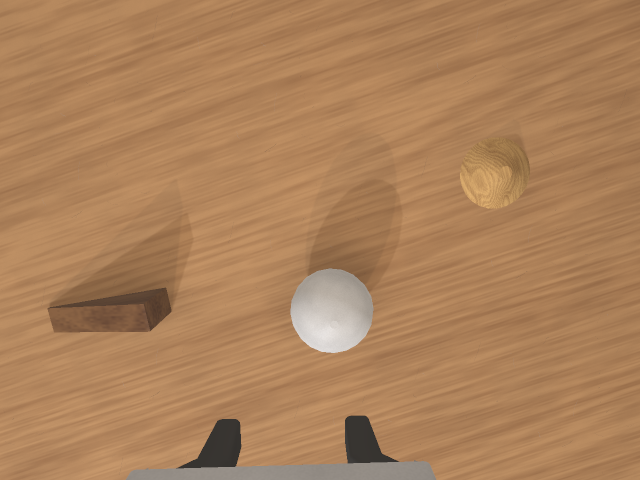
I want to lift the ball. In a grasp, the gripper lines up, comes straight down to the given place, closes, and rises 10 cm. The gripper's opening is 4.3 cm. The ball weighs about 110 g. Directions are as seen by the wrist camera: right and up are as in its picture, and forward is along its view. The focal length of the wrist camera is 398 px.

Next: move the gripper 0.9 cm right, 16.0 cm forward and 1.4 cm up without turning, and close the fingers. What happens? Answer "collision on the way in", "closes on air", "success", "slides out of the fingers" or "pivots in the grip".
collision on the way in

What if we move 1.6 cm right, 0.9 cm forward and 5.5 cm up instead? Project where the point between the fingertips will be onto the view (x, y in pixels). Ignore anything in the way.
(332, 298)

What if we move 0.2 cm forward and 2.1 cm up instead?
(293, 382)

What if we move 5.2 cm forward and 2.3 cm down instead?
(299, 430)

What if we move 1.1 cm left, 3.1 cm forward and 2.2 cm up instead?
(274, 358)
